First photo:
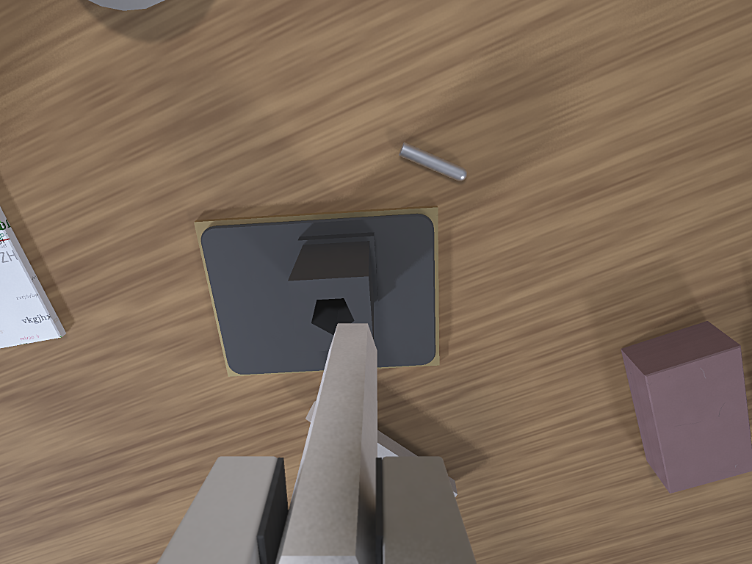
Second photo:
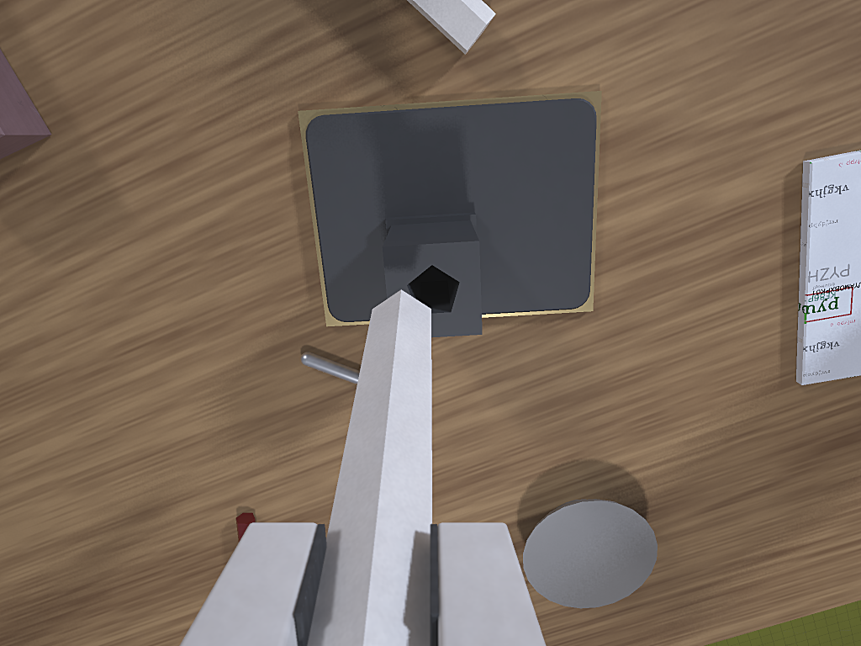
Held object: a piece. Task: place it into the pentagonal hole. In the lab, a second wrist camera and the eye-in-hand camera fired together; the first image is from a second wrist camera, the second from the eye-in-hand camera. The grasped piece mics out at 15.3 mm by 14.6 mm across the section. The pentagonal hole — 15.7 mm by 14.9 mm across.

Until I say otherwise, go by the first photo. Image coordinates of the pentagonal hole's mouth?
[332, 315]

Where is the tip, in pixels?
[352, 343]

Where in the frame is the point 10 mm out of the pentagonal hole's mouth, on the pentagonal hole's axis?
[329, 329]

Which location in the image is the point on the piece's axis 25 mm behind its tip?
[348, 377]

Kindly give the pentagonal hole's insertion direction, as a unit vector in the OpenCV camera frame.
[0.00, -0.40, 0.92]

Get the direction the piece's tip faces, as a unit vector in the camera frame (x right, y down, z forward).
[0.00, -0.24, 0.97]

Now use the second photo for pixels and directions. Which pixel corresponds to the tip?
[402, 317]

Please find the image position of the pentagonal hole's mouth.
[433, 291]

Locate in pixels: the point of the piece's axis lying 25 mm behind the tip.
[397, 371]

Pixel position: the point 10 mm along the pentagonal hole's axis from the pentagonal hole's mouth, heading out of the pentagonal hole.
[433, 301]

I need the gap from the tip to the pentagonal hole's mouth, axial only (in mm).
20.6

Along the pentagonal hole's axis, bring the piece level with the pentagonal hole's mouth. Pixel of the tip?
[405, 295]

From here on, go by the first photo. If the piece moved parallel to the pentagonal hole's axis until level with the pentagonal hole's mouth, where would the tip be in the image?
[355, 313]

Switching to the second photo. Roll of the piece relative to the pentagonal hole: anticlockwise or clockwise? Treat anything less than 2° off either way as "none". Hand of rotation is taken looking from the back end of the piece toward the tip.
clockwise

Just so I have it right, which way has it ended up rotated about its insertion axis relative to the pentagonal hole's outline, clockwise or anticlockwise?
Clockwise

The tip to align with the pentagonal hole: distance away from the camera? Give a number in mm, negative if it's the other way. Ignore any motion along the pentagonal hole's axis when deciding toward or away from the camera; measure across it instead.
-1.6

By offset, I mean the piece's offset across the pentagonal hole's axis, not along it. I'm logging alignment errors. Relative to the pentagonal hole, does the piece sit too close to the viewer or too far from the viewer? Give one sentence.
It sits too far from the viewer.

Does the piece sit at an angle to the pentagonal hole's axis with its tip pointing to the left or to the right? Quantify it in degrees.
1° left

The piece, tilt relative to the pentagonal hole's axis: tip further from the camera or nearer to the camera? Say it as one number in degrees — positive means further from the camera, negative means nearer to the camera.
-10

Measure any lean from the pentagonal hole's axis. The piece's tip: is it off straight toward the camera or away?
Toward, by 10°.

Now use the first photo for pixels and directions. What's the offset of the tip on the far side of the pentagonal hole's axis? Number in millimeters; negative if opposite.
-2.2

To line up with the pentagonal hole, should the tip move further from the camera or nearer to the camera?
further
